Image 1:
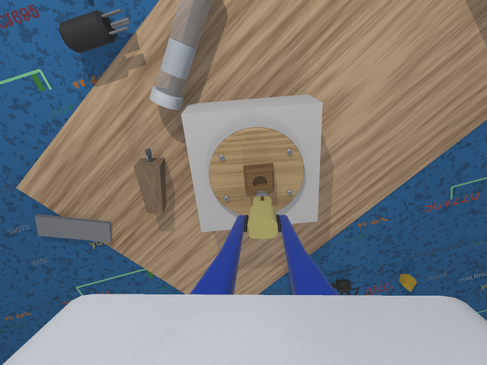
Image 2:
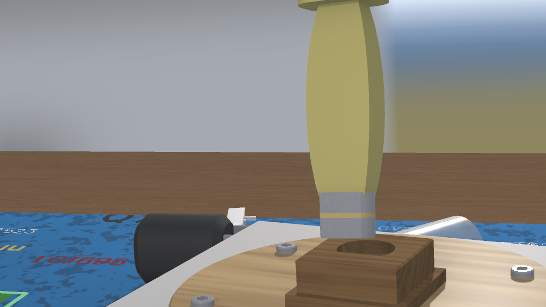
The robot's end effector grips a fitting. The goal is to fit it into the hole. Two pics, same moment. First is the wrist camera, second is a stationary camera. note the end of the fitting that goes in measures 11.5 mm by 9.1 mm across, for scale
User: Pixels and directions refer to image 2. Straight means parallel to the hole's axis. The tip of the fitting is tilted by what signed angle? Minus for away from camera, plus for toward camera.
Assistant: +15°

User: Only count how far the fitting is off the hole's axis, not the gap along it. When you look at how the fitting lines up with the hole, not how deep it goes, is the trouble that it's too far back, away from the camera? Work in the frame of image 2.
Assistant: No

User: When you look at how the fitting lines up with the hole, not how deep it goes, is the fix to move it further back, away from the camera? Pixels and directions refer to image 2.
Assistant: Yes

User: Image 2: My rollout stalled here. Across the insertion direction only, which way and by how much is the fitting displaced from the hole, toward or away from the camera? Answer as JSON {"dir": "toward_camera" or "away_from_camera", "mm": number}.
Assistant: {"dir": "toward_camera", "mm": 10}

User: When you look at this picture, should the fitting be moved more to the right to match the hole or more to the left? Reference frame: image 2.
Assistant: right
